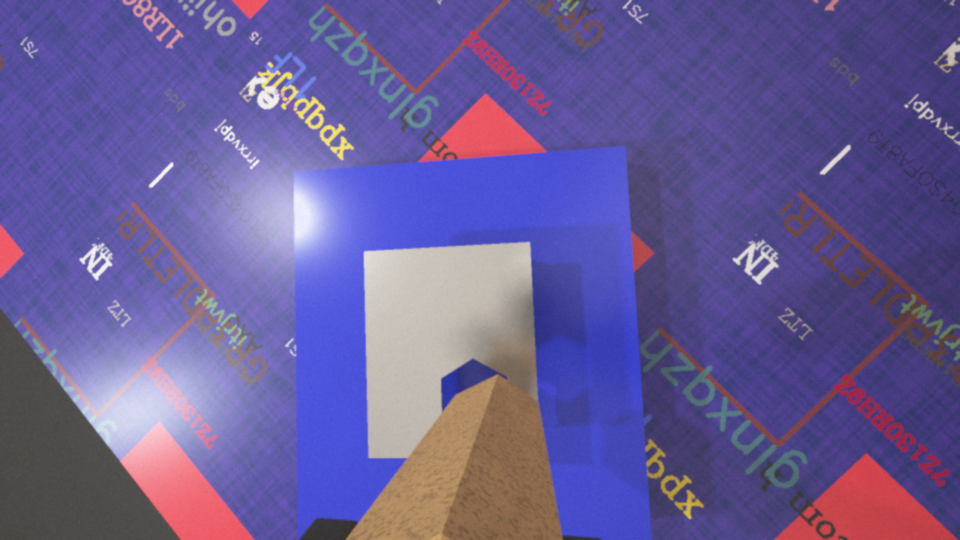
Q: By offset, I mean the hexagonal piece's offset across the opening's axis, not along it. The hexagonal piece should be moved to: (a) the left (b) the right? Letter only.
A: a
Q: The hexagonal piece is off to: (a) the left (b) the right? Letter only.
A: b
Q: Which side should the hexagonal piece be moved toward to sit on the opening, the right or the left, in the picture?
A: left
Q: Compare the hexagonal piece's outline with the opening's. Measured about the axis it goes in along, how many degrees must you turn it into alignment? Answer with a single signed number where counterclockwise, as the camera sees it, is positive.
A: +6 degrees
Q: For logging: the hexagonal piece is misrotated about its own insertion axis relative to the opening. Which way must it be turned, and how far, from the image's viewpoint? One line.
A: counterclockwise 6 degrees
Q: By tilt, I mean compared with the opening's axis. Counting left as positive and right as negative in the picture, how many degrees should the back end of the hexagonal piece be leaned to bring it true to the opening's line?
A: 2°
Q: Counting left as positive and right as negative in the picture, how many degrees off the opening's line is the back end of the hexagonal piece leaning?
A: -2°
